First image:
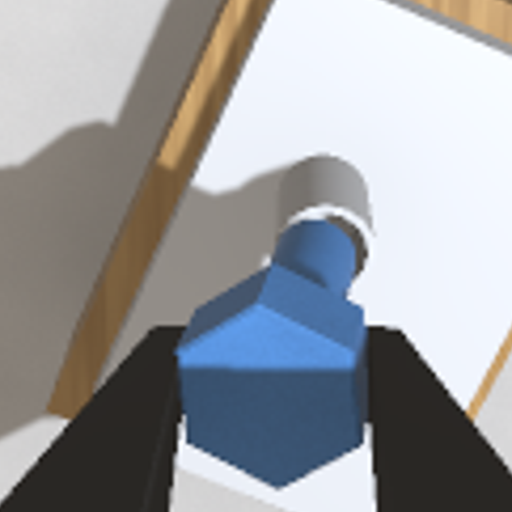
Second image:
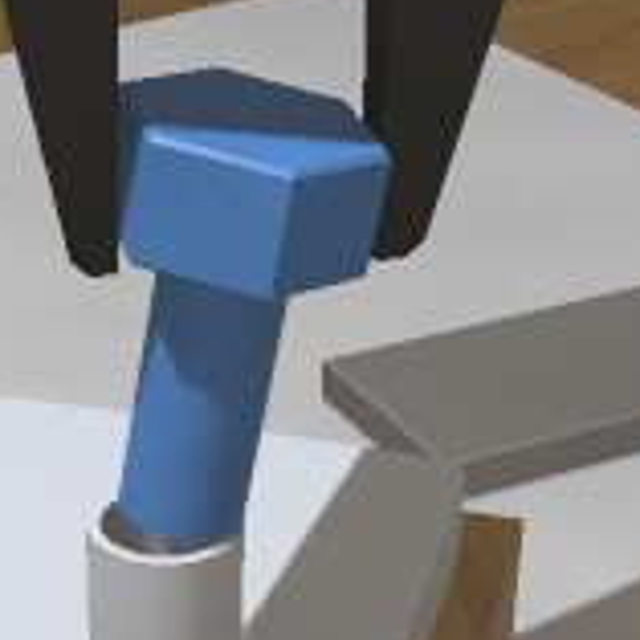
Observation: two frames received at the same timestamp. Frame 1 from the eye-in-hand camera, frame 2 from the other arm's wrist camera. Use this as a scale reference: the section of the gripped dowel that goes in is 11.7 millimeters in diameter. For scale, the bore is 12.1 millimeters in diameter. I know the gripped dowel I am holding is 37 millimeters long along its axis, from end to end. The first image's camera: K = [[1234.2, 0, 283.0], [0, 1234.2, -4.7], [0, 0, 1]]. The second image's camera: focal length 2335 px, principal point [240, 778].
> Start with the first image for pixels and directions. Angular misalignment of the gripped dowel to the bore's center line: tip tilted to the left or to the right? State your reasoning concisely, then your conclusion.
Tip at [315, 257]
30 mm back along its center line: [278, 367]
If it were straight, that would be at [319, 365]
The difference has a component of 41.4 px to the left
At about 8.3 px/mm, that's 41.4 / 8.3 = 5.0 mm
Its tail end leans asin(5.0 / 30) = 10° that way, so its tip points to the right
=> Right
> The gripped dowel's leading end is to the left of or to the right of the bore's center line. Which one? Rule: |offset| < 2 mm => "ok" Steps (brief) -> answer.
Tip at [315, 257], bore at [325, 252]
Gap along the axis ≈ 1.1 mm
Pushed straight in, it lands at [315, 253]
Its miss has a component of 10.1 px to the left
Scale that way ≈ 6.91 px/mm
Offset = 10.1 / 6.91 = 1.5 mm
=> ok
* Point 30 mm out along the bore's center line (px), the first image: [331, 359]
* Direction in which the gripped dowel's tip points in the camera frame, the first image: [0.17, -0.24, 0.95]
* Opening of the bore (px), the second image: [165, 521]
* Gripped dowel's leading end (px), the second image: [180, 509]
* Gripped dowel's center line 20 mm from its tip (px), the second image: [217, 308]
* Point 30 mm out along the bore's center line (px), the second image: [163, 215]
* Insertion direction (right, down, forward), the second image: [-0.02, 0.79, 0.61]
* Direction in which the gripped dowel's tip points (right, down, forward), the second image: [-0.18, 0.81, 0.56]
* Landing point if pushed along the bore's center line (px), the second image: [180, 519]
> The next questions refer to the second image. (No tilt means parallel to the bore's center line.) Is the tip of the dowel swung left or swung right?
It's swung left.
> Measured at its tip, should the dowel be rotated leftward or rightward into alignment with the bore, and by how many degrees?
Rightward, 9°
